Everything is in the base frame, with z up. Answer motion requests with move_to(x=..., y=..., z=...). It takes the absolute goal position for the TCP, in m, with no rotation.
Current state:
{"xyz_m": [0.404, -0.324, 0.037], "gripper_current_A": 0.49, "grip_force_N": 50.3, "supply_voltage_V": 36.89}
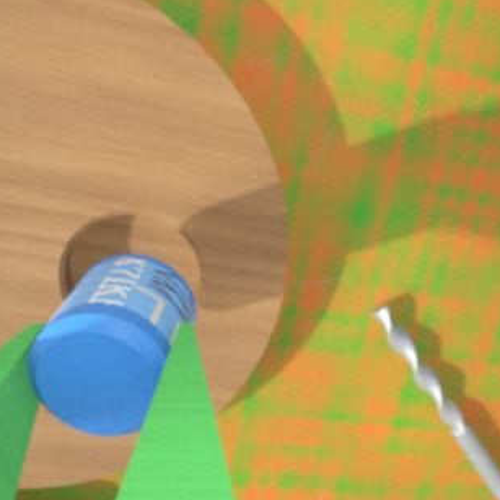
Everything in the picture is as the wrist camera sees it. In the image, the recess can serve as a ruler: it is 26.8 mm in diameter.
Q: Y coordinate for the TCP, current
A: -0.324

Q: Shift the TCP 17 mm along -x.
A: move_to(x=0.387, y=-0.324, z=0.037)

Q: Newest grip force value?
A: 50.3 N
